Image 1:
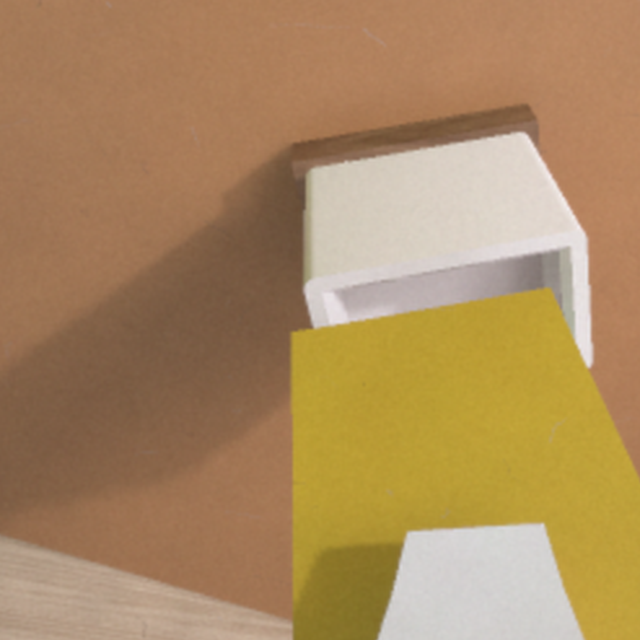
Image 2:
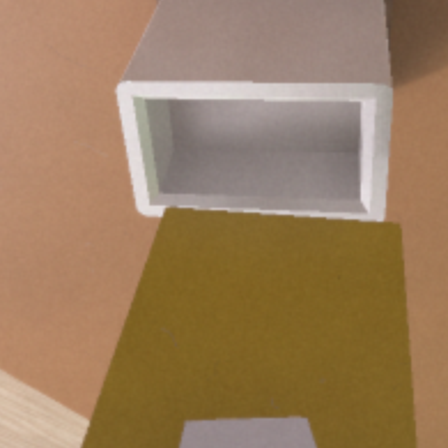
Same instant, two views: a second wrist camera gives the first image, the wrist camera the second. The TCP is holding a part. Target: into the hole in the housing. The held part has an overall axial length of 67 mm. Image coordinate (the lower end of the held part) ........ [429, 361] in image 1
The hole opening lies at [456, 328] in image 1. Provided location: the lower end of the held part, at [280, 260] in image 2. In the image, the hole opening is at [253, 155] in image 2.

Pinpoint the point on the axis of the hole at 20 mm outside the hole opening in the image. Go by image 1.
[473, 394]
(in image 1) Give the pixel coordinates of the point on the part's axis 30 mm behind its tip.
[459, 498]
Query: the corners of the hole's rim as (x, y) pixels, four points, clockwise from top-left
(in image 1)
[334, 297], [561, 255], [567, 355], [356, 396]
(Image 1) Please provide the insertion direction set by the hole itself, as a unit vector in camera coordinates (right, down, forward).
[-0.15, -0.47, 0.87]
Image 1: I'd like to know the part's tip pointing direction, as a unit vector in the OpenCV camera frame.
[-0.16, -0.49, 0.85]
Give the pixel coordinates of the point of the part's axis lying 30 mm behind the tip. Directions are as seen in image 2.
[263, 388]
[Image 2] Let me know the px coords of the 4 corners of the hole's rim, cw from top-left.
[142, 103], [365, 106], [360, 206], [157, 198]
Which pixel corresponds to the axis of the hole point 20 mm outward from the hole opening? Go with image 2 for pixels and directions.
[242, 218]
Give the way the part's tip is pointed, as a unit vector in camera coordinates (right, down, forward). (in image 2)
[0.16, -0.54, 0.83]
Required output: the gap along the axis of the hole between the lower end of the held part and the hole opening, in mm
20.5 mm
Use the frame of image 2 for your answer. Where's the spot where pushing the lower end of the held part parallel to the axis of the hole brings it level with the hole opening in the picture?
[287, 193]
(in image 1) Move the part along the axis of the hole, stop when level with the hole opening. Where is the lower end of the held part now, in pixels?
[416, 294]
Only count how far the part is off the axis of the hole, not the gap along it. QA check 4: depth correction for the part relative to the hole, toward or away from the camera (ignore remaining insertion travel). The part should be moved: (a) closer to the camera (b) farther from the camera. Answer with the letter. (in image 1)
b
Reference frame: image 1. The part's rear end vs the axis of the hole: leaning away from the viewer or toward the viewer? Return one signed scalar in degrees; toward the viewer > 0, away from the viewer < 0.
-2
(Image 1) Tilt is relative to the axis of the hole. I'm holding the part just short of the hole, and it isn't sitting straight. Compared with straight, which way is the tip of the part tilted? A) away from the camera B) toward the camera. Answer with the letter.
B
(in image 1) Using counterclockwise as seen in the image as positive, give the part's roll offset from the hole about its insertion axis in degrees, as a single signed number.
-2
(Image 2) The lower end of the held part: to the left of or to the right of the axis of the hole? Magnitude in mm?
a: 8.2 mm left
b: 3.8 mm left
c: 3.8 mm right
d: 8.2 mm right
d
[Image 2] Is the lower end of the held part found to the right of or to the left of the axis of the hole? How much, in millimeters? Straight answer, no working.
right, 8.2 mm
